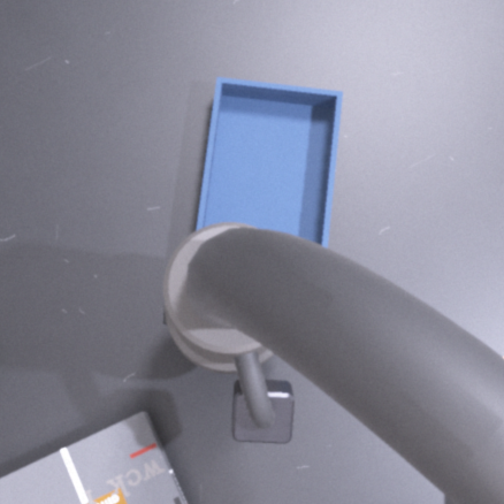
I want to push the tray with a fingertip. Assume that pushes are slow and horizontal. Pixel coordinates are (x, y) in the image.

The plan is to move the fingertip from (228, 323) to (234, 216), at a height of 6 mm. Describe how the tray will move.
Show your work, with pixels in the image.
In the image, it goes mostly up.
The center of mass is at (267, 185).
The push's line passes left of the center of mass.
Pushing up, left of the center of mass, turns it clockwise.
Answer: It slides, and turns clockwise by about 5° (seen from above).
